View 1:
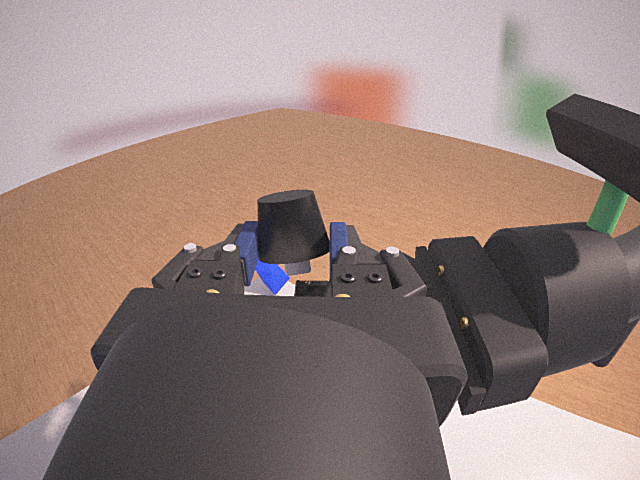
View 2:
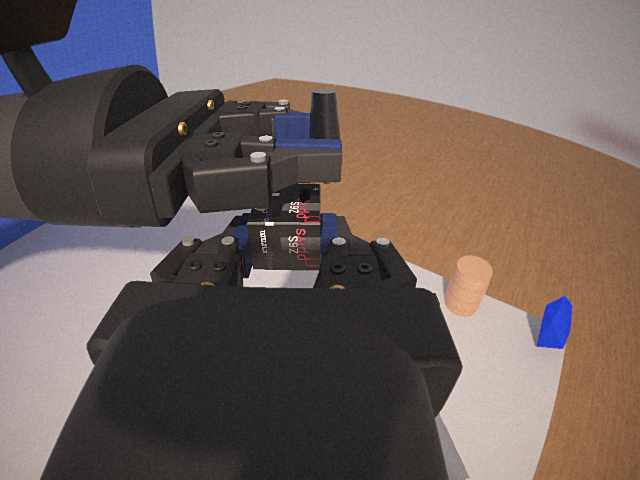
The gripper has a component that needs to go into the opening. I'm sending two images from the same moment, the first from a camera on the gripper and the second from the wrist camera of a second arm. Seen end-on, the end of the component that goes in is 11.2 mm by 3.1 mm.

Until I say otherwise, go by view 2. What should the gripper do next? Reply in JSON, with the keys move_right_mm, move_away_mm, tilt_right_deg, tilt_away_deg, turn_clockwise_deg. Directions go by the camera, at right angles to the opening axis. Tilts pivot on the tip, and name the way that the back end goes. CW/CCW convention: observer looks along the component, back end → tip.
{"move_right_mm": -8.3, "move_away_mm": -9.3, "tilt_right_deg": 2, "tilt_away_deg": -6, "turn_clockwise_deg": 8}
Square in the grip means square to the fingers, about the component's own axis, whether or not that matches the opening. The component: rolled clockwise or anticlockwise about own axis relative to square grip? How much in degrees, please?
8° anticlockwise
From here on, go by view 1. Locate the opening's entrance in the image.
[320, 288]
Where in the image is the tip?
[298, 272]
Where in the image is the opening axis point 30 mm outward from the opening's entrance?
[320, 224]
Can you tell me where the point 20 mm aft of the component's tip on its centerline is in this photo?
[291, 233]
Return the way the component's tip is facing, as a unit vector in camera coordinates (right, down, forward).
[0.10, 0.85, 0.51]
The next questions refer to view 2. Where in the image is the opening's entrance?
[305, 195]
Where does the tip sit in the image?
[325, 179]
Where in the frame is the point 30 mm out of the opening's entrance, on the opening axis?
[304, 120]
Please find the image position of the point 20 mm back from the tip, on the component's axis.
[324, 132]
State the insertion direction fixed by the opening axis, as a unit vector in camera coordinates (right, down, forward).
[-0.01, 0.83, 0.56]
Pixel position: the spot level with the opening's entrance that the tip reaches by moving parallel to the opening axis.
[325, 184]
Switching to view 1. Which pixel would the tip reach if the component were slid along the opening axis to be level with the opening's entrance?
[298, 276]
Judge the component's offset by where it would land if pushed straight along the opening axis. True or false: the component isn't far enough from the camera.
False
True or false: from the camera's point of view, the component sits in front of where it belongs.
False
